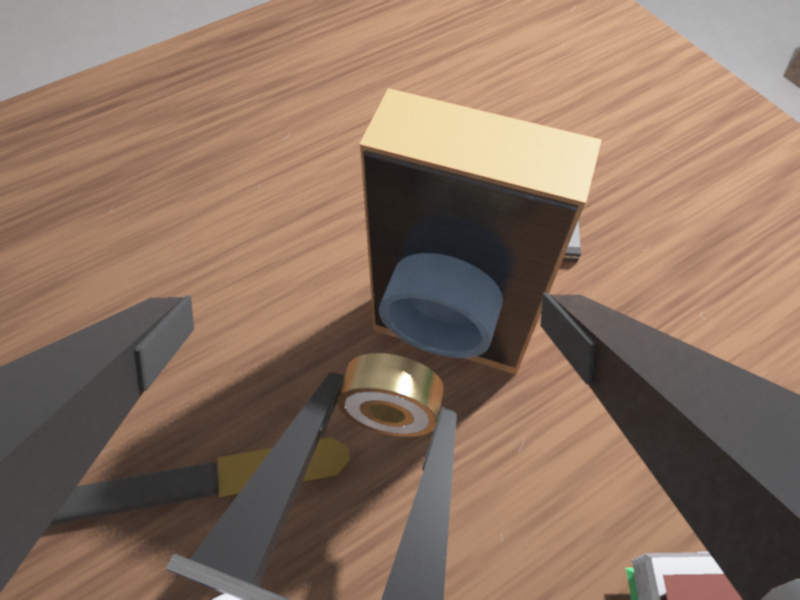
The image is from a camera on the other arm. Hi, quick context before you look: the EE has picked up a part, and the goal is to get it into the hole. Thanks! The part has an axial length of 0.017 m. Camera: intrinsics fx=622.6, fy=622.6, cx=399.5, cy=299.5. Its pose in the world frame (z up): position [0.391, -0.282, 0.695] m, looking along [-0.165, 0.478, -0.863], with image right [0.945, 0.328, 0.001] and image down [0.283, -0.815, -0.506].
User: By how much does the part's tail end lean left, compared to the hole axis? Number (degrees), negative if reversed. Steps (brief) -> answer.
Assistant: Leading end at (394, 380)
10 mm back along its center line: (389, 400)
If it were straight, that would be at (387, 400)
The difference has a component of 2.5 px right
At about 2.3 px/mm, that's 2.5 / 2.3 = 1.1 mm
Its tail end leans asin(1.1 / 10) = 6° that way, so its leading end points left
=> -6
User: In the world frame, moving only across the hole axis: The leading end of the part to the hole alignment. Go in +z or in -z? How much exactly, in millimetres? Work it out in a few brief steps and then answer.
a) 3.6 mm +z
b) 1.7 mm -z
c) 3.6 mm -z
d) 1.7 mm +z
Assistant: Move right ≈ 8.1 mm, along [0.99, 0.00, -0.13]
Move away from the camera ≈ -4.7 mm, along [-0.13, 0.00, -0.99]
z: 8.1 × -0.13 + -4.7 × -0.99 = 3.6 mm
=> a
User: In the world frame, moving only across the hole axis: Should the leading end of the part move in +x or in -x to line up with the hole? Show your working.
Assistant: Move right ≈ 8.1 mm, along [0.99, 0.00, -0.13]
Move away from the camera ≈ -4.7 mm, along [-0.13, 0.00, -0.99]
x: 8.1 × 0.99 + -4.7 × -0.13 = 8.6 mm
=> +x
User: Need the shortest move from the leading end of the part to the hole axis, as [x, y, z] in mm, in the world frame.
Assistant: [8.7, 0.0, 3.6]
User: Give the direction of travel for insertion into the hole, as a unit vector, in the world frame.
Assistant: [0.00, 1.00, 0.00]
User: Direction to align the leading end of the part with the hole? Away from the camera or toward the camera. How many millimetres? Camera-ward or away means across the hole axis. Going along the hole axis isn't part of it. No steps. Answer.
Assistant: toward, 4.7 mm
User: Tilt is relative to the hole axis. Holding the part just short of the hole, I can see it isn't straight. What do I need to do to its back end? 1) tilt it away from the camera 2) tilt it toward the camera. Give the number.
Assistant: 1
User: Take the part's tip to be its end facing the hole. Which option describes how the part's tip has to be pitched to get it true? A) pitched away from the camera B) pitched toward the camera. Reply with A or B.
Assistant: B
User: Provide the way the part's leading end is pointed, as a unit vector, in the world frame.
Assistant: [-0.12, 0.99, -0.10]
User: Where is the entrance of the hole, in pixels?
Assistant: (433, 327)
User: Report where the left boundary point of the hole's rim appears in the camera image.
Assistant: (388, 310)
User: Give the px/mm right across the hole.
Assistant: 2.2
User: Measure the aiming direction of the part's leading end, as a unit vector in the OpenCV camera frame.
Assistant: [0.21, -0.79, 0.57]
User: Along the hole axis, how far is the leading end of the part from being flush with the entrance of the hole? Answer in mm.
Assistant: 28.9 mm
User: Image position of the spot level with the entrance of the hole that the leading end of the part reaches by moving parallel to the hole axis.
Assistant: (415, 325)
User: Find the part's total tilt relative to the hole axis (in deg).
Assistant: 9°
